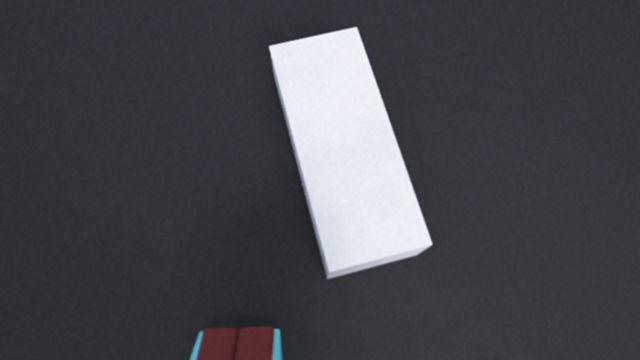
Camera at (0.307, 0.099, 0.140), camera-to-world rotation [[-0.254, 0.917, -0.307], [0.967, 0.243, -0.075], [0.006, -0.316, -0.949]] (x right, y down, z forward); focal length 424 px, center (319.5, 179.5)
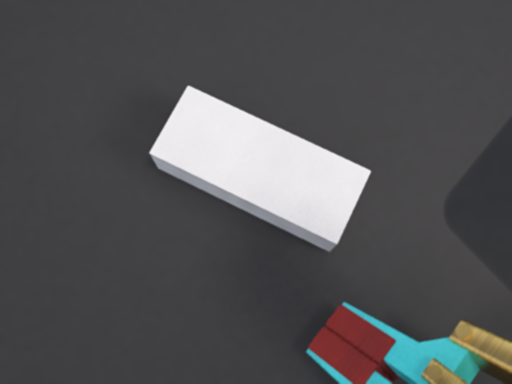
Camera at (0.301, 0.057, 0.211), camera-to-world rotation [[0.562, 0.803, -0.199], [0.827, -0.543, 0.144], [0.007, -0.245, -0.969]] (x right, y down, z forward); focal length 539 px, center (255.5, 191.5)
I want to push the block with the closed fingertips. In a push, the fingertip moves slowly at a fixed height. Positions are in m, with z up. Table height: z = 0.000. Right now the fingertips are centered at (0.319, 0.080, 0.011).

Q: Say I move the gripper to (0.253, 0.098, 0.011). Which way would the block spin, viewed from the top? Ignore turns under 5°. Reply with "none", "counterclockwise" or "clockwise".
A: counterclockwise
